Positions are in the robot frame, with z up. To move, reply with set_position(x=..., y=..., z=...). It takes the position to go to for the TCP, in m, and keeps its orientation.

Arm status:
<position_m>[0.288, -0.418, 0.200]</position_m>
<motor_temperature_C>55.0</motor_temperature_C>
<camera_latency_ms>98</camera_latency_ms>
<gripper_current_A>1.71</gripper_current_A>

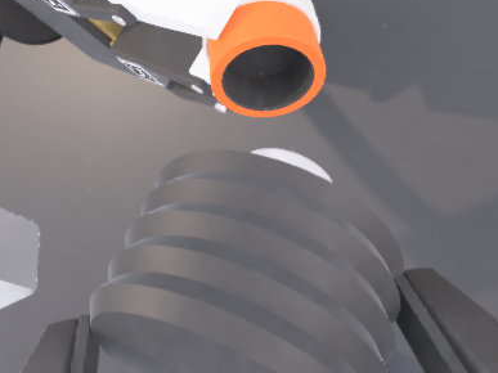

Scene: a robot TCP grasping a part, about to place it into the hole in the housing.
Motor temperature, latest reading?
55.0 C

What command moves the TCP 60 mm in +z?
set_position(x=0.288, y=-0.418, z=0.260)
